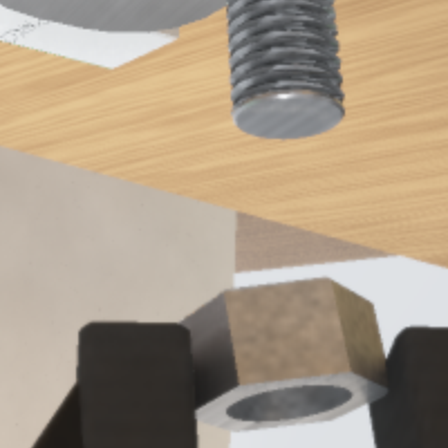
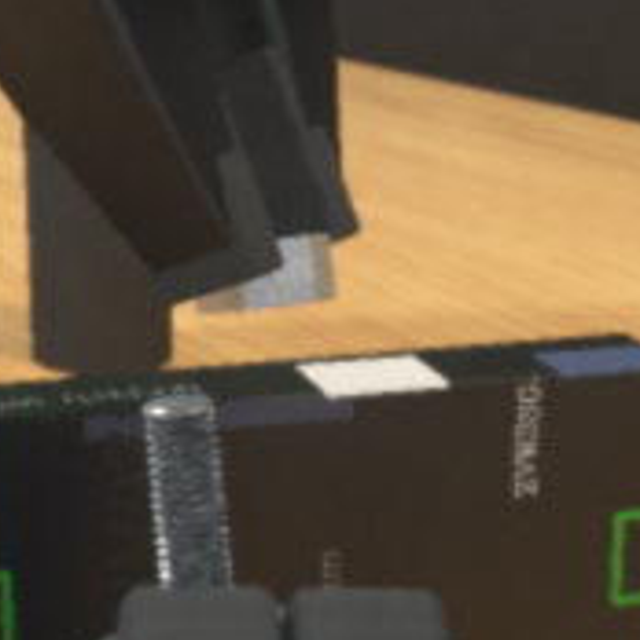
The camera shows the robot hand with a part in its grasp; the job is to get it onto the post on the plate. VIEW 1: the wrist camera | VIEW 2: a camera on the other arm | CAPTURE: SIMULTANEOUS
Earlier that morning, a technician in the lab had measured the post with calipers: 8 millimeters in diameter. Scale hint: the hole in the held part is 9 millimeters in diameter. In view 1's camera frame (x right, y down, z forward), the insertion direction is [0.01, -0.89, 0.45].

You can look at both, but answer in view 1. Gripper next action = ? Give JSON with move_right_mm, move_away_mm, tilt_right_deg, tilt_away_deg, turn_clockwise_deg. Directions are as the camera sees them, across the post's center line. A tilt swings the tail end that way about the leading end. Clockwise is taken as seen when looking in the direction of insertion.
{"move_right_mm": 2.1, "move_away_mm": -11.1, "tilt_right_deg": -7, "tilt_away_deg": 3, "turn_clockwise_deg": 0}

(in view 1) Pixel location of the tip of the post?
x=288, y=119

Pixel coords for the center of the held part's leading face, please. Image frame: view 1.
x=271, y=311

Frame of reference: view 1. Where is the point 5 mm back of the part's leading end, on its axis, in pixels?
x=284, y=378

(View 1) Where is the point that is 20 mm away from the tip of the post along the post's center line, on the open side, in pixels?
x=310, y=416

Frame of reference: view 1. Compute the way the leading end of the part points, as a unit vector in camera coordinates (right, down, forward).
[-0.10, -0.85, 0.51]

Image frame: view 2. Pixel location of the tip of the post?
x=178, y=402

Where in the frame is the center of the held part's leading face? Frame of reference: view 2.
x=267, y=306

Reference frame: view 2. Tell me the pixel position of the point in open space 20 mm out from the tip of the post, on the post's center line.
x=159, y=219

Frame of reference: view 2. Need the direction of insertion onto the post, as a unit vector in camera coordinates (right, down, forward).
[0.11, 0.99, 0.09]

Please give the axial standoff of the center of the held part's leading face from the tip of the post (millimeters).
10 mm

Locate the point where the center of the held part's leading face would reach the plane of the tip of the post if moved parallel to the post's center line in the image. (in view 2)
x=276, y=404

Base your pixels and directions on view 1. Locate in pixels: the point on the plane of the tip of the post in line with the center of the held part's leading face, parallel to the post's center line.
x=263, y=177

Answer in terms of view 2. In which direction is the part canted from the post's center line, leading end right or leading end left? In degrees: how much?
Right, 1°
